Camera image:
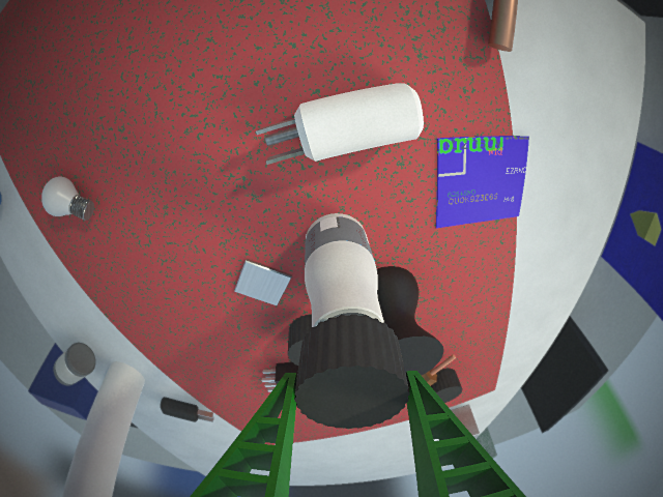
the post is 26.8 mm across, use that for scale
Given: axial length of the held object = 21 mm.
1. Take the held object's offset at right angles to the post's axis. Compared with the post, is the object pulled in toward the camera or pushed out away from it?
Pulled in
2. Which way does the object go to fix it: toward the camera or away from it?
Away from the camera, 1 mm.
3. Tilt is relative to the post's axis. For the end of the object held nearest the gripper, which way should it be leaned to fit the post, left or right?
right
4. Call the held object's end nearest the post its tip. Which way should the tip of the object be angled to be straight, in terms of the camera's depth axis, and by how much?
Toward the camera, 7°
